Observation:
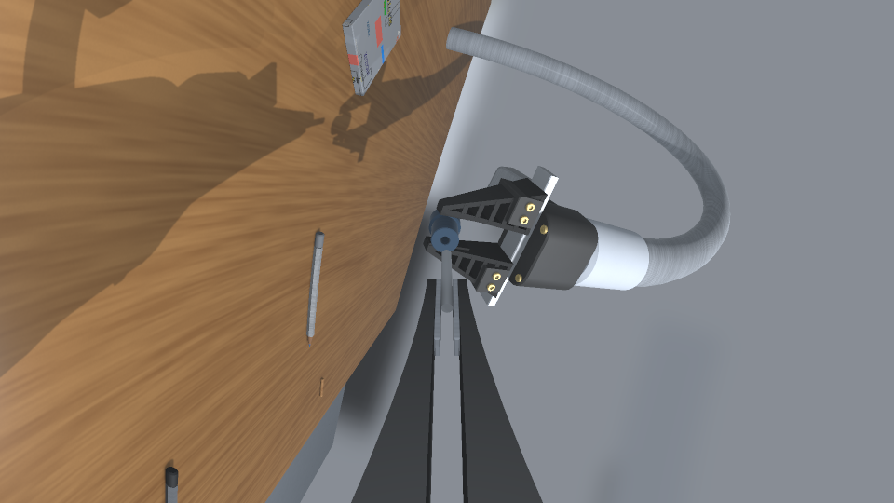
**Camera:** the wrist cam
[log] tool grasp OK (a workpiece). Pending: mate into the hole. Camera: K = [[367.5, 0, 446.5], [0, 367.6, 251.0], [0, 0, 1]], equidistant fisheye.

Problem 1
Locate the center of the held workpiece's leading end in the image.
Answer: (446, 253)

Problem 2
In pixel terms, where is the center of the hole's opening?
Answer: (444, 240)

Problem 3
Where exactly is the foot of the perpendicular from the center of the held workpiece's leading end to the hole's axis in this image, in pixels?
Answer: (445, 265)

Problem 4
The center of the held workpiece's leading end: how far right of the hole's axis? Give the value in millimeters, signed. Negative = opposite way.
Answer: +0.7

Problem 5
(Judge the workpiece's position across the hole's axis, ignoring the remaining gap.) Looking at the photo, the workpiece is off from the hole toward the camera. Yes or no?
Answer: Yes
